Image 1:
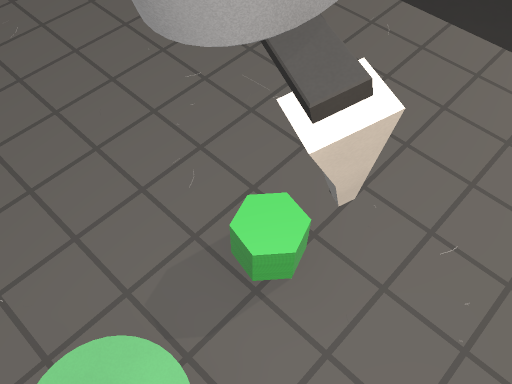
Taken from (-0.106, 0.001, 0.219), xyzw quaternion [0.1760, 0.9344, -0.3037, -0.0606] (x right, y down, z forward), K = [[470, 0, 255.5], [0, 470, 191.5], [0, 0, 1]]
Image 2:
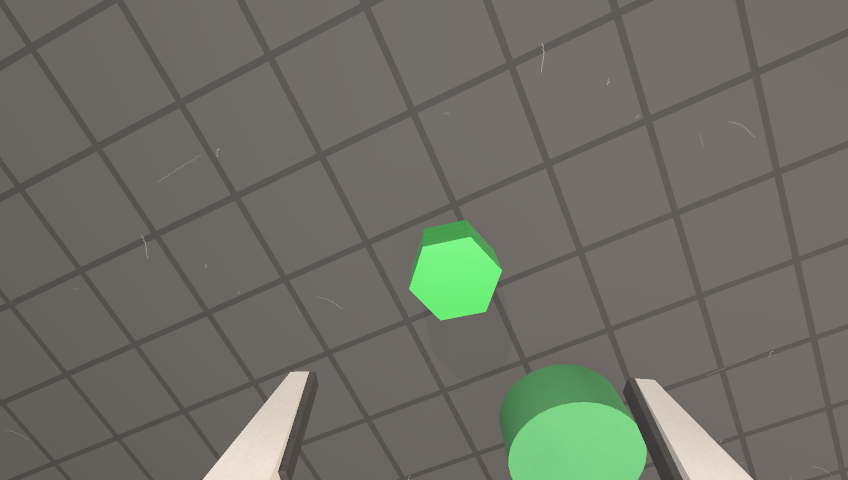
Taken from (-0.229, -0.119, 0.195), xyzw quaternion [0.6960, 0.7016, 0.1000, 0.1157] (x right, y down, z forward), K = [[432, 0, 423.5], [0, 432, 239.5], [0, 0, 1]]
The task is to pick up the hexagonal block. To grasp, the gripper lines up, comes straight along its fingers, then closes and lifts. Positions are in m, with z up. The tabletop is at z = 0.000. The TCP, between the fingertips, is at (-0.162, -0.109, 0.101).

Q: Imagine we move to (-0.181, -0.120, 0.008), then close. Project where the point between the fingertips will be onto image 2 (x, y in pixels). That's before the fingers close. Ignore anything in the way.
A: (429, 216)

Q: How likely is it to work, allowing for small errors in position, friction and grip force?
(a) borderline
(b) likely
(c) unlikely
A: c

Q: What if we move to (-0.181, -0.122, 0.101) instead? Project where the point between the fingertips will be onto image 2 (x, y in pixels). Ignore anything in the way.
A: (417, 314)

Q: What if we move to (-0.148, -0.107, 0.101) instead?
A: (475, 427)
